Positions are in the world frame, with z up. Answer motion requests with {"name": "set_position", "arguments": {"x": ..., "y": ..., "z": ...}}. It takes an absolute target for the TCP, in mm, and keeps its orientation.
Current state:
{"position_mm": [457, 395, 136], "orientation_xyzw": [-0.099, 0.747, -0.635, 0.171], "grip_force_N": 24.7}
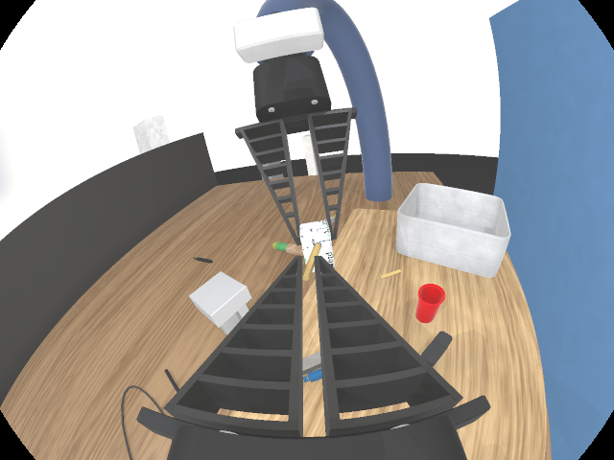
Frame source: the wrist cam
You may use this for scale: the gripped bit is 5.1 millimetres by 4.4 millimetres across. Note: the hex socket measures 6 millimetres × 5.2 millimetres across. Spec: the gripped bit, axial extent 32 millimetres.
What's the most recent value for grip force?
24.7 N
